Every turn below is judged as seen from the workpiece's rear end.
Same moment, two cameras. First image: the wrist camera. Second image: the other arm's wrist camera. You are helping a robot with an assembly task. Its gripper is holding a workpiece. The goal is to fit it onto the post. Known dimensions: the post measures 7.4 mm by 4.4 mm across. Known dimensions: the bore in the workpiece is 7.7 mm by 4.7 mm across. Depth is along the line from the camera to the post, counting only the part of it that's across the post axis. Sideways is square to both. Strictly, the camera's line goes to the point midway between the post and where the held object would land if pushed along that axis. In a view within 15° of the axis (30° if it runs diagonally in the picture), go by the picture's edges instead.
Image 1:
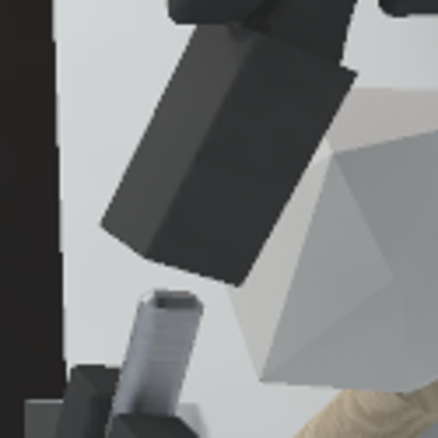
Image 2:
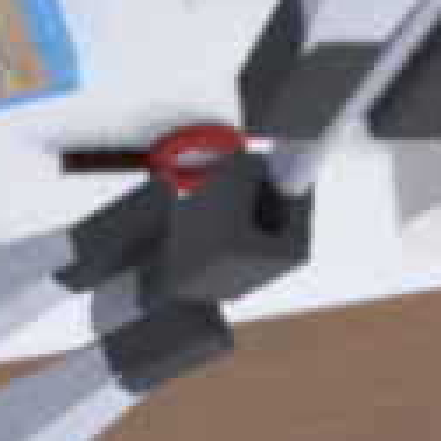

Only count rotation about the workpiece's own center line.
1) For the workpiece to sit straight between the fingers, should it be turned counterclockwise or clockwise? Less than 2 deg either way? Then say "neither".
clockwise
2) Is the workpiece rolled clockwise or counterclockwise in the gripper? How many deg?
counterclockwise, 15 deg
